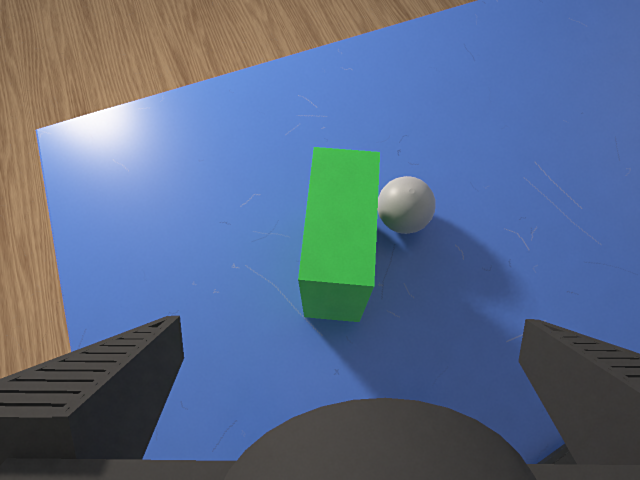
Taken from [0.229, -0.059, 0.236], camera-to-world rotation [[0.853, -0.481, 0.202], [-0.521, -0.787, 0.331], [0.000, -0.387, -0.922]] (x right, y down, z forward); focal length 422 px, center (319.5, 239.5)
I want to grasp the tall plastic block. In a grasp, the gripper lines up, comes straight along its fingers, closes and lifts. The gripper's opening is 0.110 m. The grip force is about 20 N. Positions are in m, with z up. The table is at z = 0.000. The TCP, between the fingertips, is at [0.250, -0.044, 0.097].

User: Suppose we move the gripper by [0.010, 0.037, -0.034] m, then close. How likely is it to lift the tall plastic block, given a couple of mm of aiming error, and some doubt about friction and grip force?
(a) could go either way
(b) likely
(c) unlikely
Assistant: b

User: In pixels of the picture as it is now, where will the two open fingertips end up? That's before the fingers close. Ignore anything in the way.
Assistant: [191, 265] and [446, 267]

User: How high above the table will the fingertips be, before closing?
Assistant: 0.063 m

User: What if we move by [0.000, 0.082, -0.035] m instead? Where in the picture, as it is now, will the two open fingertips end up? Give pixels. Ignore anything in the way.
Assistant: [132, 198] and [369, 201]
